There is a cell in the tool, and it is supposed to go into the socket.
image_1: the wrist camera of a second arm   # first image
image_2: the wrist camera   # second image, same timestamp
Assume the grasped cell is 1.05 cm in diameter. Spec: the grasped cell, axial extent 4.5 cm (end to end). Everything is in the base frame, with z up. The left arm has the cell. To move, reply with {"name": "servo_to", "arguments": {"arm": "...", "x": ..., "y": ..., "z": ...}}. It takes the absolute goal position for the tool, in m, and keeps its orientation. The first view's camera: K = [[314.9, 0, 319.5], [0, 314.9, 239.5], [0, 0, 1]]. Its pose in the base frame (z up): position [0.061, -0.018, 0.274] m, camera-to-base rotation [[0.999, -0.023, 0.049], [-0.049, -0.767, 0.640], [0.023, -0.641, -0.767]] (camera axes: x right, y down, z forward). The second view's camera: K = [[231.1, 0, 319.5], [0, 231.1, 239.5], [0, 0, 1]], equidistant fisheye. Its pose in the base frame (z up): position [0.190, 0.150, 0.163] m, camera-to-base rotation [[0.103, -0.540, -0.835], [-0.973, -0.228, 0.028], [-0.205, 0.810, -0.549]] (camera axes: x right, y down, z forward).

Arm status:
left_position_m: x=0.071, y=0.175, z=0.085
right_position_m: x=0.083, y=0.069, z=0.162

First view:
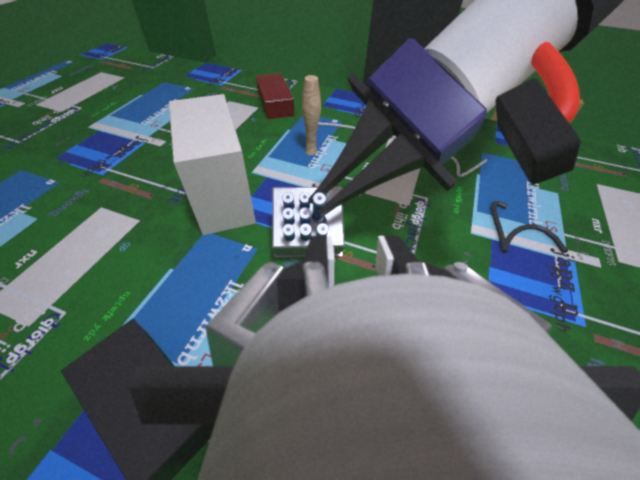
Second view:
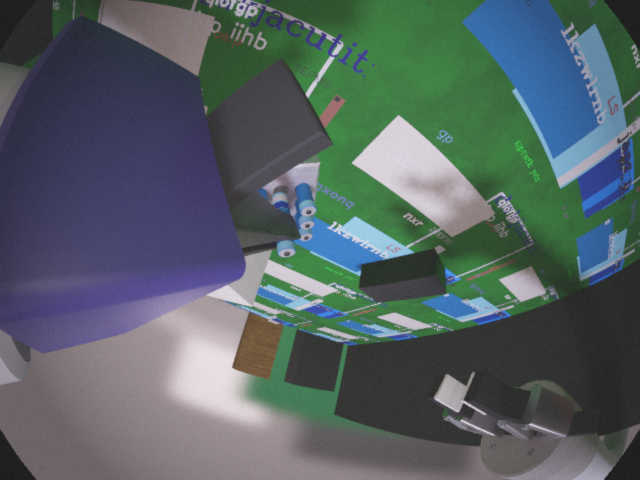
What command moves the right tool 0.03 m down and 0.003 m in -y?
{"name": "servo_to", "arguments": {"arm": "right", "x": 0.083, "y": 0.066, "z": 0.132}}
